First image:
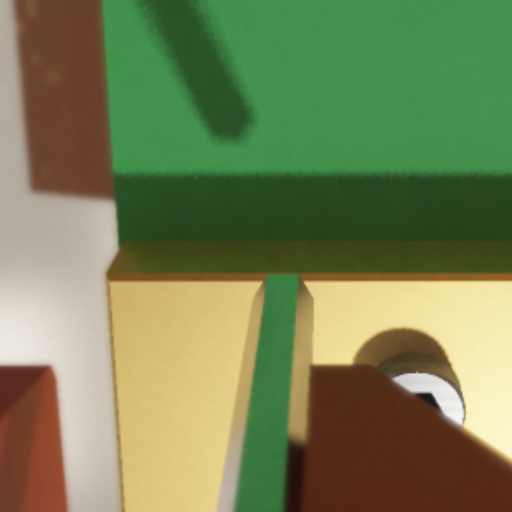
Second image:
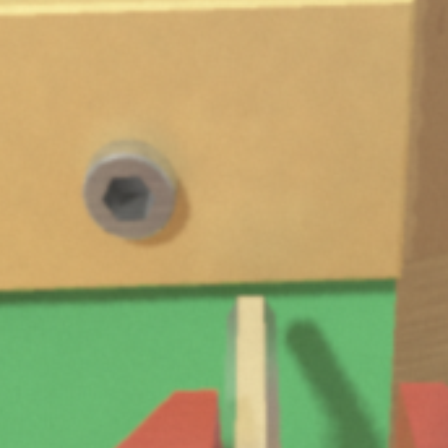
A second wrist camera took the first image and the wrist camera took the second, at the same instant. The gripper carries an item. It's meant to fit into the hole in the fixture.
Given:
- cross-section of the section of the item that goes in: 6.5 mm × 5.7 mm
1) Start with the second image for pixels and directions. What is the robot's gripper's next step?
Shift the item 17 mm left and 13 mm toward the camera. Then push it straight in.
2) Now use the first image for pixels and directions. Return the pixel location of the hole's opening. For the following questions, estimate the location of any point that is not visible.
[415, 415]
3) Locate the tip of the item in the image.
[283, 297]
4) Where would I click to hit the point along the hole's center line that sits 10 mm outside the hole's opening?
[423, 464]
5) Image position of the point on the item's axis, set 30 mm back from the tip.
[268, 448]
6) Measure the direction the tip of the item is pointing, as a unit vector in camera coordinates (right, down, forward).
[0.00, -0.29, 0.96]
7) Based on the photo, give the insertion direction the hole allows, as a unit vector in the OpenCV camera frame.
[0.00, -0.29, 0.96]
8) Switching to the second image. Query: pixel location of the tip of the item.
[251, 314]
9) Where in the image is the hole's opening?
[128, 199]
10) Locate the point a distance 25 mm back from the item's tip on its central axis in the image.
[251, 428]
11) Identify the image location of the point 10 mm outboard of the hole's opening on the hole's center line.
[121, 237]
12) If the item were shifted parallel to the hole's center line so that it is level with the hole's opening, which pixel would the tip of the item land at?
[251, 304]
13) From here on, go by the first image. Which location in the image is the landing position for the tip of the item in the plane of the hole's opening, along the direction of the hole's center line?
[284, 288]
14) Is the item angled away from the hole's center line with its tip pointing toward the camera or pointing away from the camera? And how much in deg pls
0°
